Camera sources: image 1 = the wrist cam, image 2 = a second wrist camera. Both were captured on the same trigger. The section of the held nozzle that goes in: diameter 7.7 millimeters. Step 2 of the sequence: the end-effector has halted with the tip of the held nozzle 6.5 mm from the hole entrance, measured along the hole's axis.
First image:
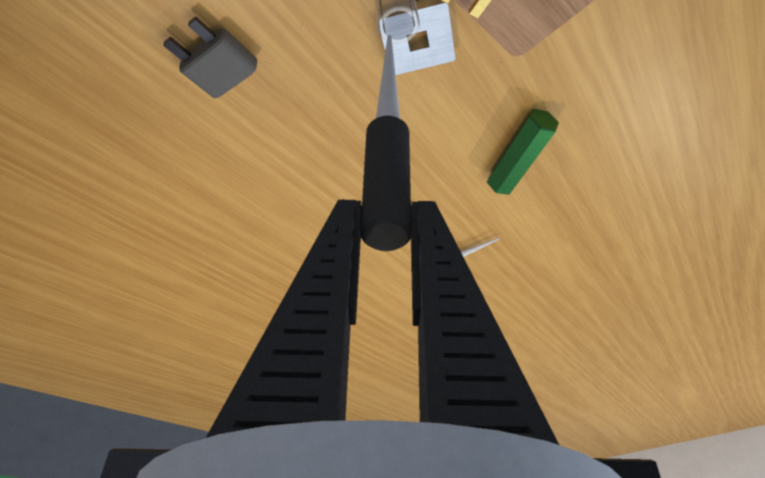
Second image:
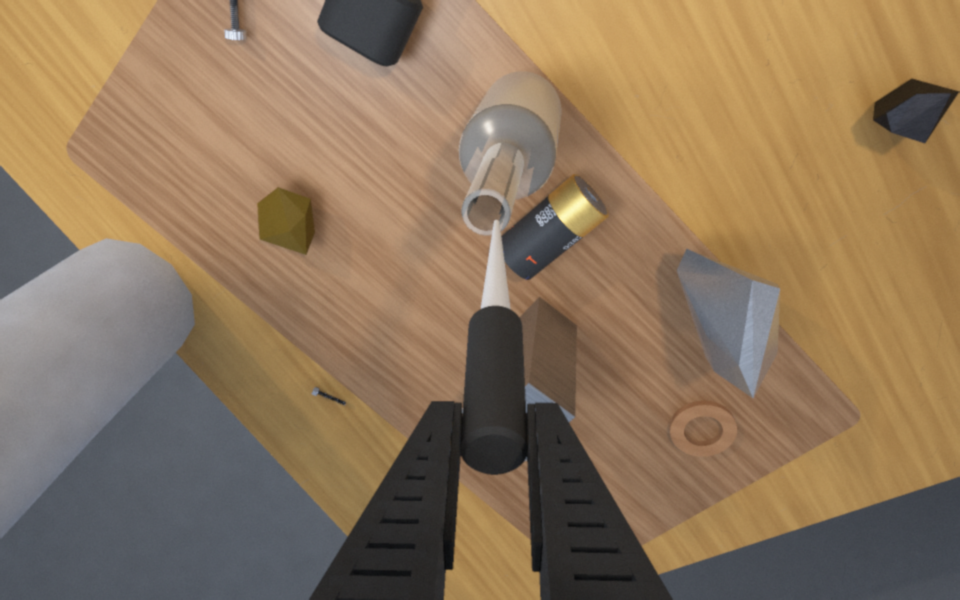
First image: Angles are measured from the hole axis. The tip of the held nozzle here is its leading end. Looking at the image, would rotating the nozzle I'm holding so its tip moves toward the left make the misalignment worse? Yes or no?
No
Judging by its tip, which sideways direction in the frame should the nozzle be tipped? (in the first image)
Left
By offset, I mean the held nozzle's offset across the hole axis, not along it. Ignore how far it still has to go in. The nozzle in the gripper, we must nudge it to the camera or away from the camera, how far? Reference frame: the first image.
Away from the camera, 1 mm.
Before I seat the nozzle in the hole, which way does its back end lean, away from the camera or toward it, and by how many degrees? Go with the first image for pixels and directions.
Toward the camera, by 7 degrees.
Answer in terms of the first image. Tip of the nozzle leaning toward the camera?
No
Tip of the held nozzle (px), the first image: [389, 37]
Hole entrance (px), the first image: [398, 25]
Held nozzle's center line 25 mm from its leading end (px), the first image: [388, 78]
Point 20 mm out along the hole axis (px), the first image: [405, 62]
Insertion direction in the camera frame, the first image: [-0.09, -0.82, 0.57]
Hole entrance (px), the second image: [485, 213]
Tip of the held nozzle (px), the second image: [496, 222]
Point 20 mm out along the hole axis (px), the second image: [476, 239]
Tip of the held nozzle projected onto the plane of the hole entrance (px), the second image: [499, 214]
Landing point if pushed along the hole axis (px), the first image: [387, 25]
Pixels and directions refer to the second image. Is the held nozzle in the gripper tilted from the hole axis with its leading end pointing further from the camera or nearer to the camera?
Nearer
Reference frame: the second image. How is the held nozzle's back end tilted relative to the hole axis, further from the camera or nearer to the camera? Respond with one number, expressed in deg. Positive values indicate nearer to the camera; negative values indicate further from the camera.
-4
